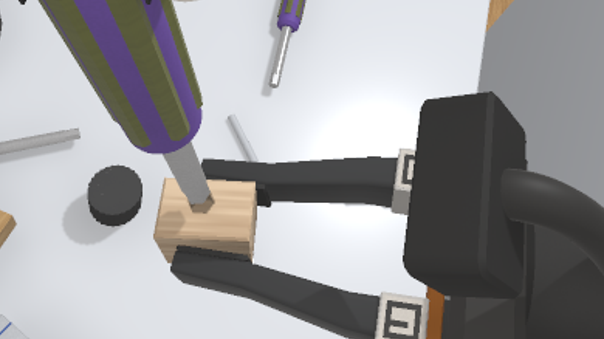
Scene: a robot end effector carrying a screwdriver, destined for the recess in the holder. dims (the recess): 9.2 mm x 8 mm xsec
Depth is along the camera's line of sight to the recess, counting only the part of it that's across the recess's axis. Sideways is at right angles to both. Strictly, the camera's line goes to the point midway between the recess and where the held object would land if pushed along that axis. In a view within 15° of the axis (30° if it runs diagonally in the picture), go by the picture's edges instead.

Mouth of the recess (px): (200, 201)
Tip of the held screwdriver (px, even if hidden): (197, 193)
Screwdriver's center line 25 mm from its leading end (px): (186, 168)
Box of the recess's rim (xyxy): [188, 190, 213, 212]
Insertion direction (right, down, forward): [-0.13, 0.53, 0.84]
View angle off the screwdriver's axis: 20°
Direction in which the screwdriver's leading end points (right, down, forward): [-0.09, 0.51, 0.85]
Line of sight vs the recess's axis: 19°
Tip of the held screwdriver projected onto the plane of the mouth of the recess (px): (200, 201)

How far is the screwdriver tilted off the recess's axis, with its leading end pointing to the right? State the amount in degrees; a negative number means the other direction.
+3

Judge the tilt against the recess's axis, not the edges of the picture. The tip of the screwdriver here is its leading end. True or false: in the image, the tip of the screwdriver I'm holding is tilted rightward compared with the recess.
True

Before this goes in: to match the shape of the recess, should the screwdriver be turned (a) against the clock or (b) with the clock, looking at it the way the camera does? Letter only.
b

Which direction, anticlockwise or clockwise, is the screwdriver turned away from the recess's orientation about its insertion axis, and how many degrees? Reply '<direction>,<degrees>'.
anticlockwise,7
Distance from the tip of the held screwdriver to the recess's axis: 0.01 cm
